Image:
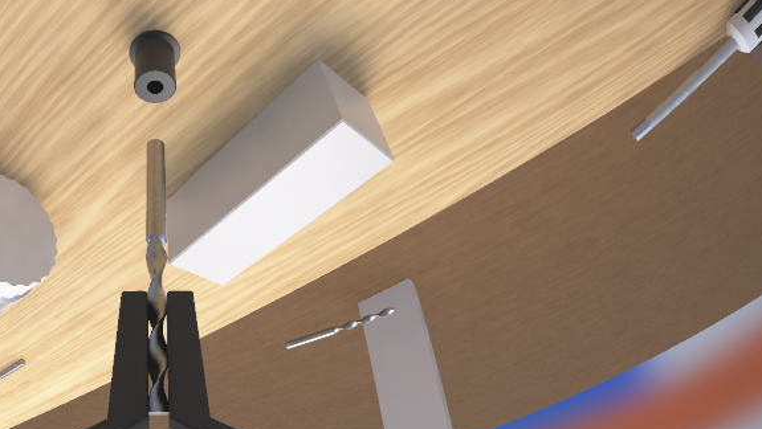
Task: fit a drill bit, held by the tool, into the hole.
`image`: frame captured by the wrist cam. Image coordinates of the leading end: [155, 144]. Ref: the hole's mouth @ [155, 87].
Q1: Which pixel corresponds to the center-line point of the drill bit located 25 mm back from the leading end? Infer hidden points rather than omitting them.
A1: [156, 215]
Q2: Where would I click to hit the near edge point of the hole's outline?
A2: [155, 80]
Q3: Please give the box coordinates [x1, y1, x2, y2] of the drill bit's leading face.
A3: [148, 139, 162, 149]
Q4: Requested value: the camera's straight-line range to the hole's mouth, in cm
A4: 16.4 cm
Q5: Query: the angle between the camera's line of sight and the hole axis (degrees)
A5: 35
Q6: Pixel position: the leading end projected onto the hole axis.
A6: [155, 144]
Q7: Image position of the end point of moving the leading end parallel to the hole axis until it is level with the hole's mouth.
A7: [155, 87]
